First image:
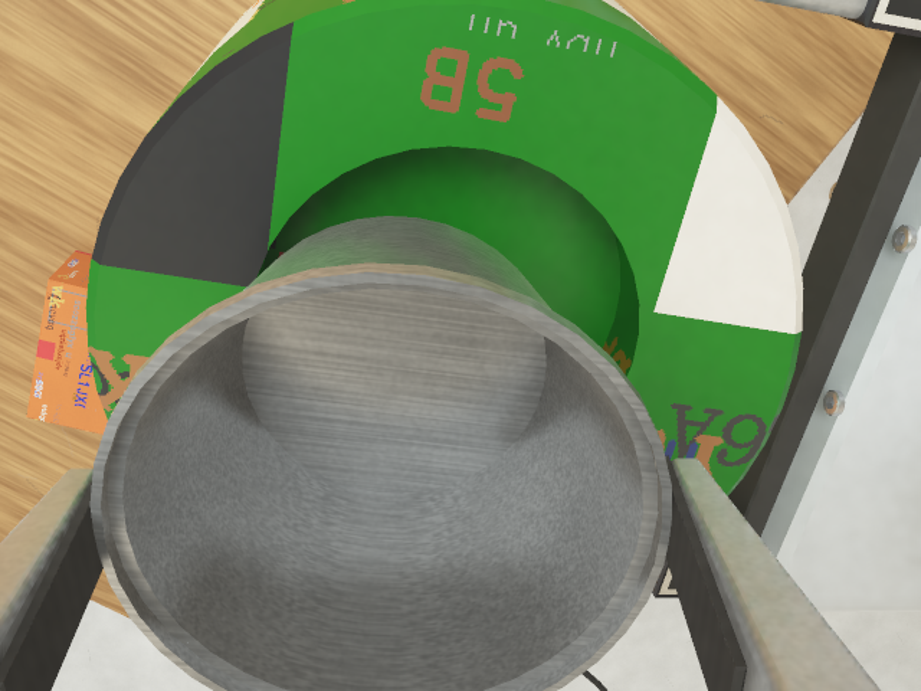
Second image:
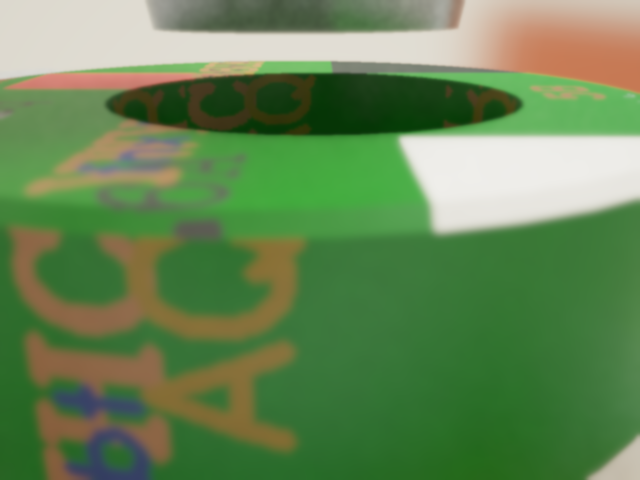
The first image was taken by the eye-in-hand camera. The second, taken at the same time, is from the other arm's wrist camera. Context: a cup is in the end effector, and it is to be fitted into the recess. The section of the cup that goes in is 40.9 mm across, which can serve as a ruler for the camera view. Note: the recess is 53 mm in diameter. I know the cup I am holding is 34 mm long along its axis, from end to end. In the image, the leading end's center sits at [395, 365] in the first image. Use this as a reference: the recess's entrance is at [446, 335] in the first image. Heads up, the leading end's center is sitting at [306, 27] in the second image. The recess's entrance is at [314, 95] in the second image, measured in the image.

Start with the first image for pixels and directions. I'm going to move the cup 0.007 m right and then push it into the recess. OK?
Yes. It's already straight, so go ahead.
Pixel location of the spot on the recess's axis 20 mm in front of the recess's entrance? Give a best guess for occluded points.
[452, 414]
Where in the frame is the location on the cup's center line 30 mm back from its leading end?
[386, 509]
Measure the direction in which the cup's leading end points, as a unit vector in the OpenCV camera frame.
[-0.03, -0.48, 0.88]
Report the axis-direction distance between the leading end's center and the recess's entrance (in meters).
0.008 m
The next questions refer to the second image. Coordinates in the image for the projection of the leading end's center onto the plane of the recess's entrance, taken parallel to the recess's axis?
[306, 88]
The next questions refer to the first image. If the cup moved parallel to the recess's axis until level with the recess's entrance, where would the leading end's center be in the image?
[395, 335]
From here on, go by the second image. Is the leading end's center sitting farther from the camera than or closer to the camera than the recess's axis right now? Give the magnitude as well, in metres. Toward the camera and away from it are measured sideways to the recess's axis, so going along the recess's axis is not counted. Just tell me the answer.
Farther, 0.007 m
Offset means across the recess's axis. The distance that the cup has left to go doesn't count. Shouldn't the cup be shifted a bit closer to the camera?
Yes
